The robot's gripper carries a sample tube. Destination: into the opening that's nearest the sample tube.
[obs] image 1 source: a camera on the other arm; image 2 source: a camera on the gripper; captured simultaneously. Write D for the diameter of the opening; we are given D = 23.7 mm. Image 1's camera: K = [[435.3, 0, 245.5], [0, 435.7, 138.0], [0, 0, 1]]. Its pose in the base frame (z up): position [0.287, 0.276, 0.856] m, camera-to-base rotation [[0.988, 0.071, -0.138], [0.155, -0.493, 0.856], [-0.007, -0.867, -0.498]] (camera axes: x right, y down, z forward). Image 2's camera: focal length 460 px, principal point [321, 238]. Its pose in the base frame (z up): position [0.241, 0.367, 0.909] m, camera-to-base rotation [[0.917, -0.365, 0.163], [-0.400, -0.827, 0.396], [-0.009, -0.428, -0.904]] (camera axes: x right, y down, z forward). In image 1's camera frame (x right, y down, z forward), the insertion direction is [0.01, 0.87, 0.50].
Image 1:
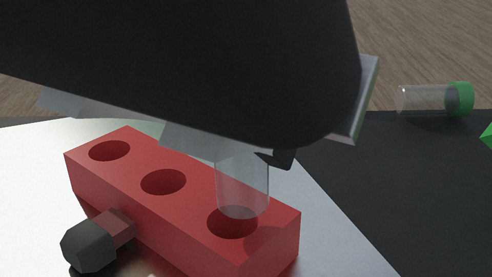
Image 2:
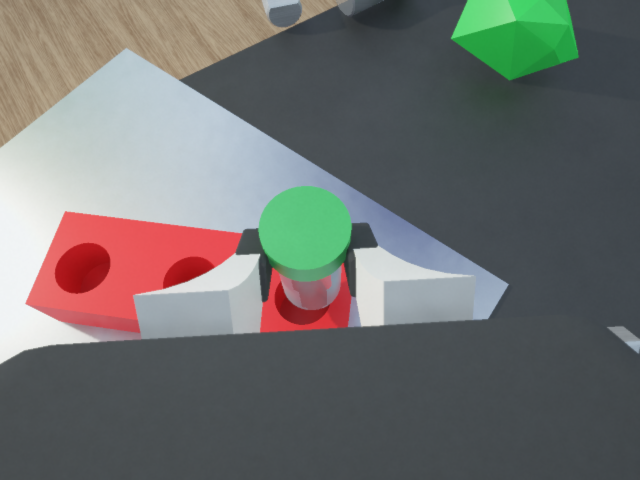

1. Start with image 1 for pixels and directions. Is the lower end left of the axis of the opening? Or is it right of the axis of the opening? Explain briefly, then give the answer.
Lower end at [243, 203], opening at [232, 221]
Gap along the axis ≈ 10.0 mm
Pushed straight in, it lands at [243, 221]
Its miss has a component of 10.9 px right
Scale that way ≈ 2.2 px/mm
Offset = 10.9 / 2.2 = 5.0 mm
Answer: Right

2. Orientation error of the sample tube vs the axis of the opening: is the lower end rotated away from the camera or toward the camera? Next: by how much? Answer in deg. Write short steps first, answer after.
If it were straight, the sample tube would be seen about 52° from end-on
It's seen about 51° from end-on
Its back end leans 52 - 51 = 1° toward the camera, so its lower end points away from the camera
Answer: Away, 1°
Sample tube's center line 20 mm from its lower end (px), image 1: [241, 166]
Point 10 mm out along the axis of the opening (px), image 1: [232, 203]
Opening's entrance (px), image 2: [302, 297]
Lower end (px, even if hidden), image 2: [312, 282]
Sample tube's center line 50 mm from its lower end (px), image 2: [305, 229]
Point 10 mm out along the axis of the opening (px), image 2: [301, 289]
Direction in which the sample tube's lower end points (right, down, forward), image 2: [0.02, 0.41, 0.91]
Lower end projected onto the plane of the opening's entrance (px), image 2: [312, 290]

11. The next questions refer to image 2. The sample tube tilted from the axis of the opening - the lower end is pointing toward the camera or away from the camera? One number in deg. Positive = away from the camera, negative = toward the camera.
1

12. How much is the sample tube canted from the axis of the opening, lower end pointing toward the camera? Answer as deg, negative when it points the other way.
-1
